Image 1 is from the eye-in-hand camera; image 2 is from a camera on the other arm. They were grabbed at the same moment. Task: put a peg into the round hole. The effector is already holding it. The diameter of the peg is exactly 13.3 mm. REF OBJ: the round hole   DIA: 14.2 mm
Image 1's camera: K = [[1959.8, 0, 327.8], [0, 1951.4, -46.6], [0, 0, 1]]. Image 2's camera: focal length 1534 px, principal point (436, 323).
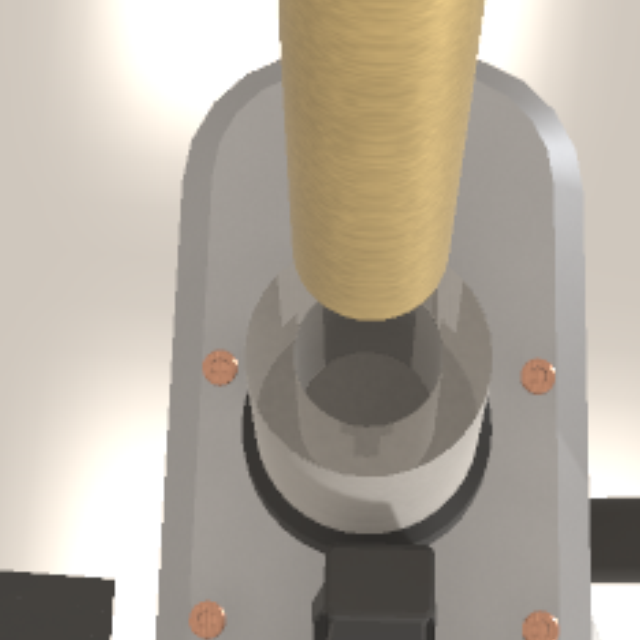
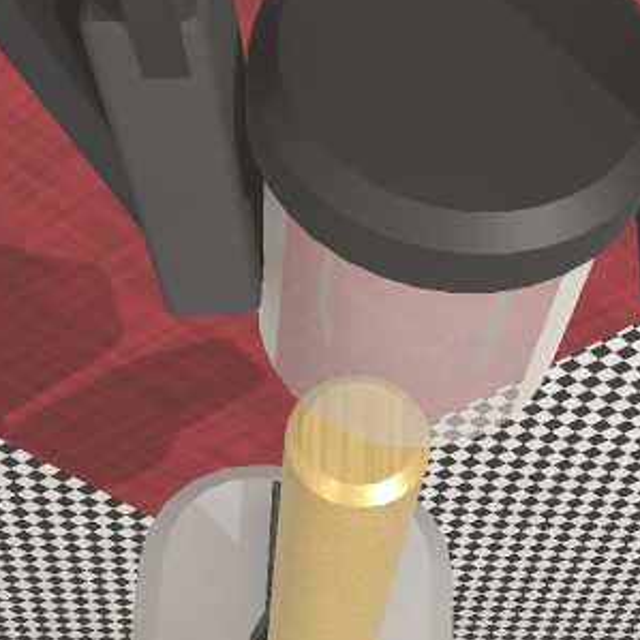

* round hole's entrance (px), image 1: (368, 353)
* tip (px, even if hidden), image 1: (370, 250)
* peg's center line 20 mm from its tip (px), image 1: (374, 160)
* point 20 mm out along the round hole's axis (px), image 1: (370, 281)
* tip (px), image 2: (359, 432)
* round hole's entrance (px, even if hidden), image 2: (409, 311)
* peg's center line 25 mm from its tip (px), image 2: (340, 537)
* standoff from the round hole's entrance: 22.4 mm
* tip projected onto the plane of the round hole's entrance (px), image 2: (384, 308)
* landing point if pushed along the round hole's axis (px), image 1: (368, 333)

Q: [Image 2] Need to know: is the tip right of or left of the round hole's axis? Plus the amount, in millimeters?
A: 1.9 mm left

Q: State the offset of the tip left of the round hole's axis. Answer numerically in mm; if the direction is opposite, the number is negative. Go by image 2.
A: 1.9

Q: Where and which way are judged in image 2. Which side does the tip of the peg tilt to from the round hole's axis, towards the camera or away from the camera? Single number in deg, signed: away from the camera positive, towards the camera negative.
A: 0
